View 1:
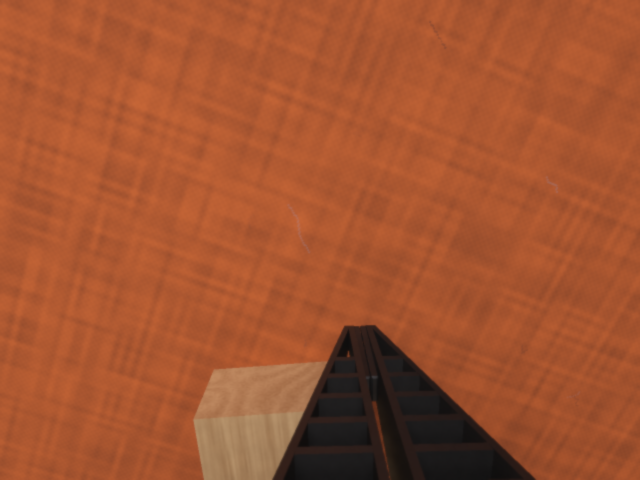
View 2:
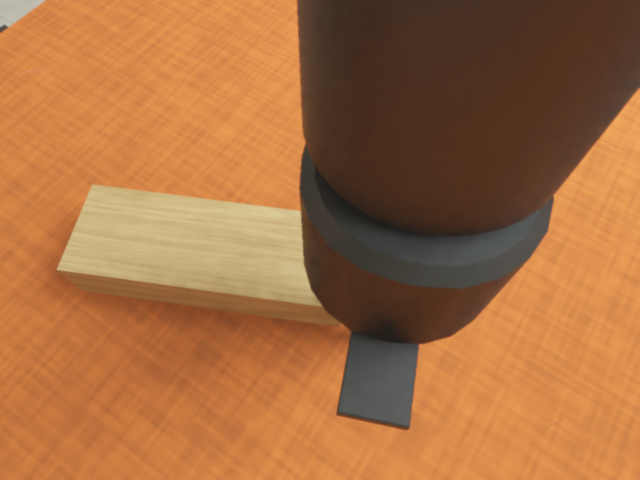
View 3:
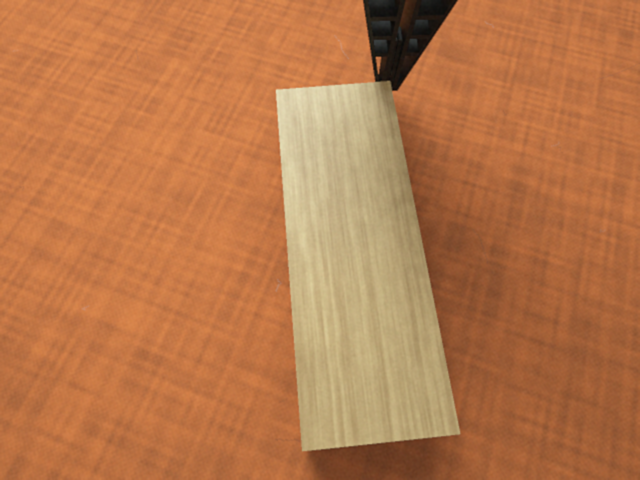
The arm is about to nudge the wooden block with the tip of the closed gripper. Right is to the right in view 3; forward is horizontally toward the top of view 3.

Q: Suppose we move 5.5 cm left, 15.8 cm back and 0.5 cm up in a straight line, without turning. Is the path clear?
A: No
